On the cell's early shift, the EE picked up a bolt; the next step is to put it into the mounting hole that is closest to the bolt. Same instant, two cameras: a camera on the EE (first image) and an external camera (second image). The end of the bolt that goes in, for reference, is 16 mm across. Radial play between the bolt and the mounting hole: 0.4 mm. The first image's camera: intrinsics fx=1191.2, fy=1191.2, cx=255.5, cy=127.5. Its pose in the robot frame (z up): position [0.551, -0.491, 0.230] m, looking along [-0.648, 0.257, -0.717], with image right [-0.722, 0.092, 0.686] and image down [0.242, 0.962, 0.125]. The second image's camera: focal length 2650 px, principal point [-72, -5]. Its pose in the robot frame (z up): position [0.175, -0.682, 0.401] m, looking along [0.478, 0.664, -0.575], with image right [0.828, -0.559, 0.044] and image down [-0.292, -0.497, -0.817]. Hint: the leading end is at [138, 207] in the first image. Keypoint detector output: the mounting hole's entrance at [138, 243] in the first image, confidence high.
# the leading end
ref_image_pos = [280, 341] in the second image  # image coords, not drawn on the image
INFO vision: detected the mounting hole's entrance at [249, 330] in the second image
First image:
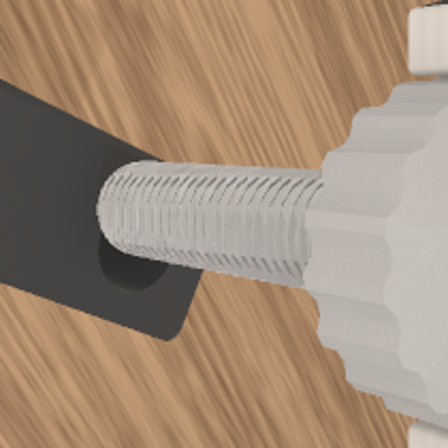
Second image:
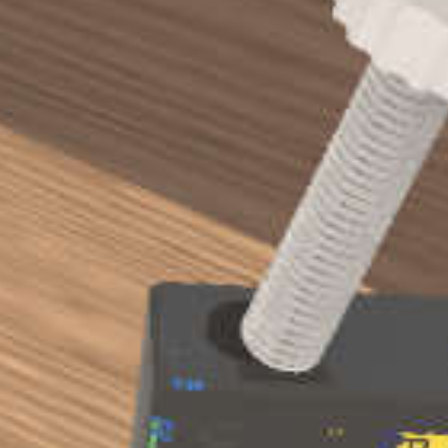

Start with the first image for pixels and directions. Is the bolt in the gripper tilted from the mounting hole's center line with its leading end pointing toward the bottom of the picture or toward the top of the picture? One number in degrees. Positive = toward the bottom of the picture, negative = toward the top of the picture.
4
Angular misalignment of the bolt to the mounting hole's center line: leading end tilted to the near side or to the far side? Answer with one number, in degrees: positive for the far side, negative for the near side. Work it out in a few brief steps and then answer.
If it were straight, the bolt would be seen about 40° from end-on
It's seen about 27° from end-on
Its rear end leans 40 - 27 = 13° to the near side, so its leading end points to the far side
=> 13
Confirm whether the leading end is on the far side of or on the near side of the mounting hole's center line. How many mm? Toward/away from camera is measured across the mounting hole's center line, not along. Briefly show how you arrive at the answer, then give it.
The first image: leading end at [138, 207], mounting hole at [138, 243]
The second image: leading end at [280, 341], mounting hole at [249, 330]
Let g be the gap along the axis, d the offset away from the first image's camera, and s the offset downward in the first image
s ≈ -5.7 mm
In the first image it looks -1.9 mm out along the axis: 0.64 g + 0.76 d + 0.02 s = -1.9
In the second image it looks -1.1 mm out along the axis: 0.75 g - 0.17 d + 0.64 s = -1.1
Solving: g = 2.4 mm, d = -4.4 mm
=> Near side, 4.4 mm
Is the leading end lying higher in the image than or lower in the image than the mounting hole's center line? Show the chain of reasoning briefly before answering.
Leading end at [138, 207], mounting hole at [138, 243]
Gap along the axis ≈ 2.4 mm
Pushed straight in, it lands at [129, 205]
Its miss has a component of 34.1 px toward the top of the picture
Scale that way ≈ 5.93 px/mm
Offset = 34.1 / 5.93 = 5.8 mm
=> Higher
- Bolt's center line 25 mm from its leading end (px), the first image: [214, 217]
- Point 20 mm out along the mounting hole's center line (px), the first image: [216, 268]
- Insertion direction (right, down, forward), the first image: [-0.69, -0.13, 0.72]
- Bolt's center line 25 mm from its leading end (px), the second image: [329, 245]
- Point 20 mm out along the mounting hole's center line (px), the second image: [261, 247]
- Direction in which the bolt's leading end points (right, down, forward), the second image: [-0.27, 0.76, 0.59]
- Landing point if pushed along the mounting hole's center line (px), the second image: [278, 351]
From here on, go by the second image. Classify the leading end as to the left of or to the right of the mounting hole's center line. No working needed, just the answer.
Right
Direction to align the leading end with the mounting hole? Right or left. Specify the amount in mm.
Left, 5.8 mm
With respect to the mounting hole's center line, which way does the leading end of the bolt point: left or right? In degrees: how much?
Left, 13°
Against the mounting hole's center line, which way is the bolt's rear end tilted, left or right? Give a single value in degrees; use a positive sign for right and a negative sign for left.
13
